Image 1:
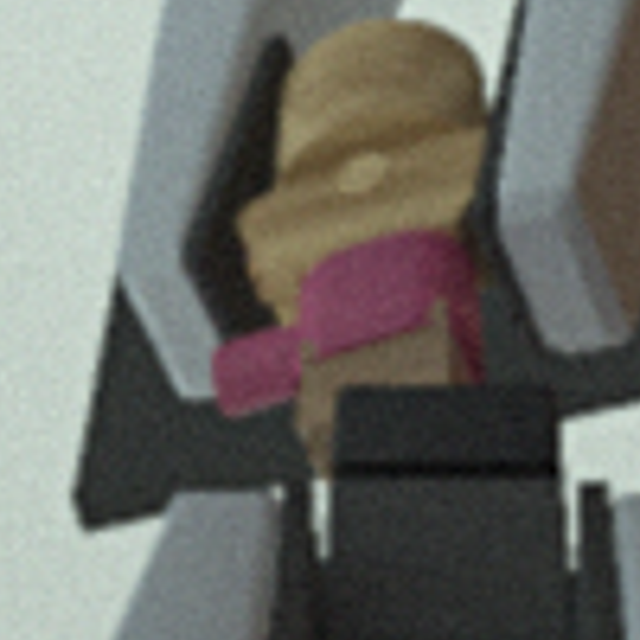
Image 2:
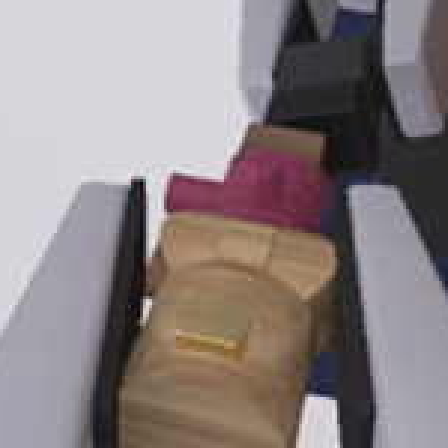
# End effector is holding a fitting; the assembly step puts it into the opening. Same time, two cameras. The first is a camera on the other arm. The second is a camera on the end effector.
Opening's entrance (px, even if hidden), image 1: [446, 450]
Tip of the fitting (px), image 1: [391, 448]
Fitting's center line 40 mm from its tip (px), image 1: [385, 143]
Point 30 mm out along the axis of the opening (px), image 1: [446, 201]
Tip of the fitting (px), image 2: [286, 150]
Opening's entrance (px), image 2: [319, 148]
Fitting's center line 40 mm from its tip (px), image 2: [216, 380]
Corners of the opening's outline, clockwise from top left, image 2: [275, 130], [348, 119], [363, 166], [290, 176]
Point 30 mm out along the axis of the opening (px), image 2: [289, 302]
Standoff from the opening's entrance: 3.3 mm
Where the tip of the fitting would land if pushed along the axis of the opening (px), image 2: [289, 137]
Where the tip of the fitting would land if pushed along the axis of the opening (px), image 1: [390, 481]

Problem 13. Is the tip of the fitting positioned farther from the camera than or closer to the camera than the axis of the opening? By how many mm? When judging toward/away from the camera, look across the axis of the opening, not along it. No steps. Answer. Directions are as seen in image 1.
Farther, 2.9 mm

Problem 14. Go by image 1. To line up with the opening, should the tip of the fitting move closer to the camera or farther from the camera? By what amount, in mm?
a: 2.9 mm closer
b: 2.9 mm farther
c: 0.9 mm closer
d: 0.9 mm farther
a

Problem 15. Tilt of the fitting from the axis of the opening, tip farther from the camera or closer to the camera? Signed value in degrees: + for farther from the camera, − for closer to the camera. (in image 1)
0

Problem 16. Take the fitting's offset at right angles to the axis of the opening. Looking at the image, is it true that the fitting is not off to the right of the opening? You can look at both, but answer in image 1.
Yes

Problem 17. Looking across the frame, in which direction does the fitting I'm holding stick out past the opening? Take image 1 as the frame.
To the left.

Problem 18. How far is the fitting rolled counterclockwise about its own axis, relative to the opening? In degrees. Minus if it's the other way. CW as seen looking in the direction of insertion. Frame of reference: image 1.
-19

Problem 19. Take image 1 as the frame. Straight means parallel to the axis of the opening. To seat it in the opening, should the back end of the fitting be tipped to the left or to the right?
right

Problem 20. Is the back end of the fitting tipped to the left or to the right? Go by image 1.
left

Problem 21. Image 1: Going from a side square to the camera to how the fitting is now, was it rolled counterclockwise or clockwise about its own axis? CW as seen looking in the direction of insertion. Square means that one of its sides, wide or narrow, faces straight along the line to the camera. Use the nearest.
Clockwise
